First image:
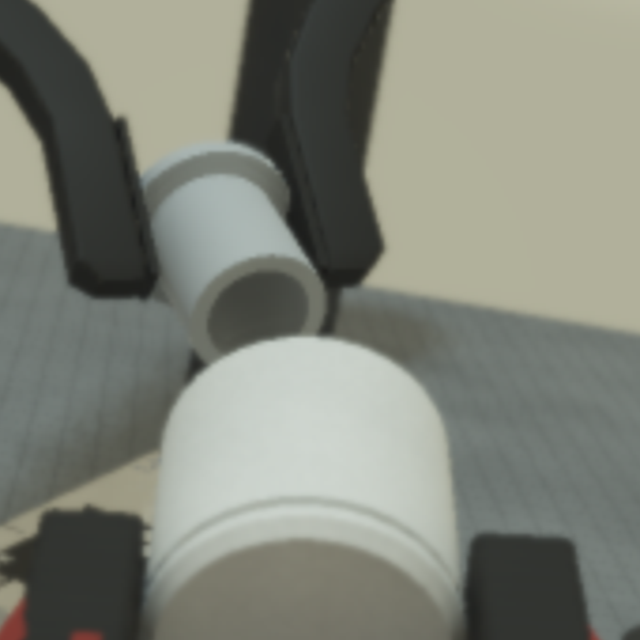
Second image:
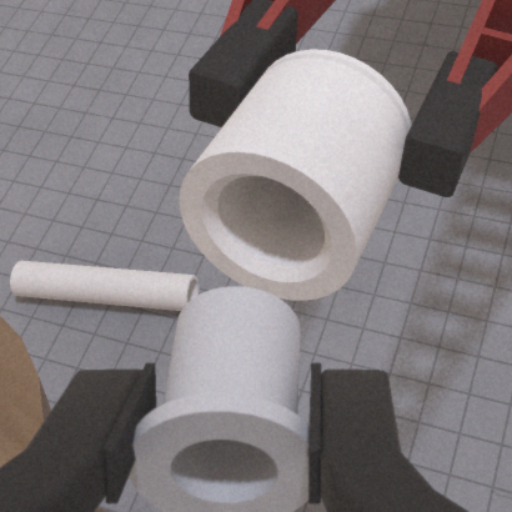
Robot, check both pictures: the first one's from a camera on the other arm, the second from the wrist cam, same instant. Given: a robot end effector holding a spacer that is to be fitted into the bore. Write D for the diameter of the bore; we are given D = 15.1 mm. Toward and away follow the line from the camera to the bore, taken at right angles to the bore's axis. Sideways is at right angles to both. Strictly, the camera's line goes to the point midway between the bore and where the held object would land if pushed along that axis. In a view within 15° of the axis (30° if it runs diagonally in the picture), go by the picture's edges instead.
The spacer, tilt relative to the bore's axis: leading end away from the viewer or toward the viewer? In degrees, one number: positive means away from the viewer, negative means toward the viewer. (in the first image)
+4
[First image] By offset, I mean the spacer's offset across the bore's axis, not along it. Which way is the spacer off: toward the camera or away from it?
Toward the camera, 3.5 mm.
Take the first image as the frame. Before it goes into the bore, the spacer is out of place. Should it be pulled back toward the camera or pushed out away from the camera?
Pushed out
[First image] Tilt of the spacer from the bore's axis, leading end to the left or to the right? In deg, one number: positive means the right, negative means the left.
+20
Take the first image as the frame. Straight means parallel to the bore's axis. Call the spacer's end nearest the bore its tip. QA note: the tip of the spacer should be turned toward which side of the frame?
Left
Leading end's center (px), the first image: (258, 316)
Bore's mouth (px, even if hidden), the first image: (304, 461)
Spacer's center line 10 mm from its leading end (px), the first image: (226, 260)
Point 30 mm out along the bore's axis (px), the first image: (306, 289)
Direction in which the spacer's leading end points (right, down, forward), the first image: [0.32, 0.54, -0.77]
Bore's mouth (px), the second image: (265, 230)
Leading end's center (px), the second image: (238, 330)
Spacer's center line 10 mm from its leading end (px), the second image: (231, 405)
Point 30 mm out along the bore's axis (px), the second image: (149, 418)
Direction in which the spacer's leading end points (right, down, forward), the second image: [0.00, -0.59, 0.81]
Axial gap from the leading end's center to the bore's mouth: 18.3 mm
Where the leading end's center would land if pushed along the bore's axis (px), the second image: (300, 222)
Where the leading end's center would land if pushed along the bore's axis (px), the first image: (252, 424)
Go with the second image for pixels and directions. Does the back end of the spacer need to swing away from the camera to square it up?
Yes
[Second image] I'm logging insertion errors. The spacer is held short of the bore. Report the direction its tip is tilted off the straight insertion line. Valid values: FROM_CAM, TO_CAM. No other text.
FROM_CAM
